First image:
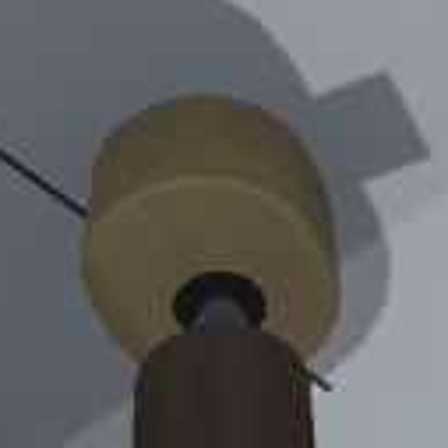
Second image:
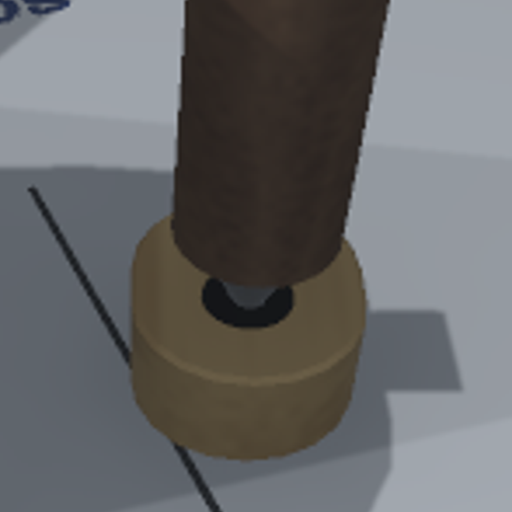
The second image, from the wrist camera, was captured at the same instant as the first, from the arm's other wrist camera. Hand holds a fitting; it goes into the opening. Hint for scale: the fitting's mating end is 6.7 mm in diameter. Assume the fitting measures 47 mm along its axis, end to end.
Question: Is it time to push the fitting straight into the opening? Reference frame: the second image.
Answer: Yes. It's lined up and straight, so guide it straight in.
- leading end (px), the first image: (220, 310)
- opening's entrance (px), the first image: (219, 307)
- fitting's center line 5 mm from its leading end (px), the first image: (221, 365)
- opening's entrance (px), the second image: (247, 296)
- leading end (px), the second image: (248, 296)
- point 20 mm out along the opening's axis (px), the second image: (268, 83)
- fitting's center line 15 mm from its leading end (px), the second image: (268, 143)
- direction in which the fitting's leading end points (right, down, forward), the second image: [-0.02, 0.62, 0.79]
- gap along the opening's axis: 0.2 mm
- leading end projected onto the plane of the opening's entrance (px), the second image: (248, 298)
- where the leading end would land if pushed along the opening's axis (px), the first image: (220, 308)
